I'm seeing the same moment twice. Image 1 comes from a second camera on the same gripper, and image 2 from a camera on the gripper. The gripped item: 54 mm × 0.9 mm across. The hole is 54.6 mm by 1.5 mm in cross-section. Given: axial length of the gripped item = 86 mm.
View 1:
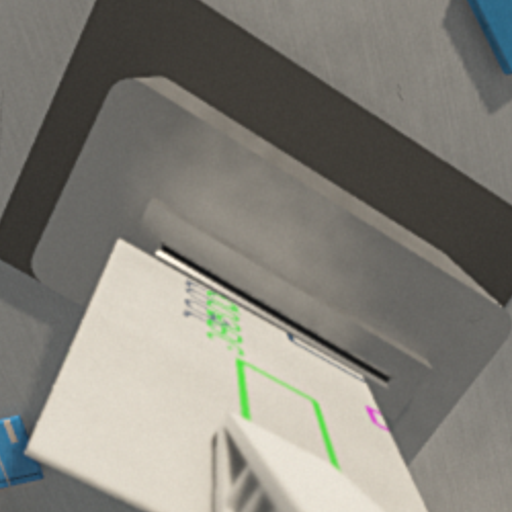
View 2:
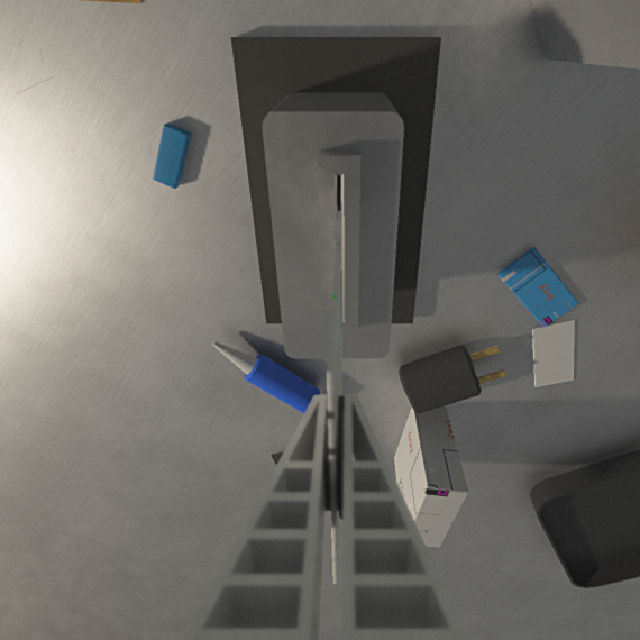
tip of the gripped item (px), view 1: (244, 311)
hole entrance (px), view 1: (279, 317)
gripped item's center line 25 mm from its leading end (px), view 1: (251, 356)
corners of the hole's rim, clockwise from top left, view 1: (166, 247), (388, 376), (384, 382), (163, 253)
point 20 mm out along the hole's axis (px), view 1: (283, 347)
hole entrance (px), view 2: (339, 256)
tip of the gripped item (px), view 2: (340, 289)
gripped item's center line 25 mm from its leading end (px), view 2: (339, 325)
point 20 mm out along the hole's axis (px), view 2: (338, 282)
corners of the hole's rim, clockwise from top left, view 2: (336, 178), (341, 178), (342, 319), (338, 319)
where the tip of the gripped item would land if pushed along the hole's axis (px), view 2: (340, 276)
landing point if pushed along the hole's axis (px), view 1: (244, 298)
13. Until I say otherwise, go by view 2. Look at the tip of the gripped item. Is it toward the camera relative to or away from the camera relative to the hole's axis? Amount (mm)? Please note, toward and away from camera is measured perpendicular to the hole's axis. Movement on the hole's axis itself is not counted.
8.0 mm away
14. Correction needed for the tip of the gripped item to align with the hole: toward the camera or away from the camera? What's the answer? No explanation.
toward
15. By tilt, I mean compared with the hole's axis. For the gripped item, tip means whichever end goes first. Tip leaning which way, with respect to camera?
Away from the camera.
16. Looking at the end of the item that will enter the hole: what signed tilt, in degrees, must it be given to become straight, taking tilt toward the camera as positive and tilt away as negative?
3°
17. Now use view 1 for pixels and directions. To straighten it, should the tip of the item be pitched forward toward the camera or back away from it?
The tip should be pitched back away from the camera.
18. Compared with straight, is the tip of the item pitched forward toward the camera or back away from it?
The tip is pitched forward toward the camera.
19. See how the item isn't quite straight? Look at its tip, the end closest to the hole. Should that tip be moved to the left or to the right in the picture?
Right
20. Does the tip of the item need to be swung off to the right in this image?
Yes.
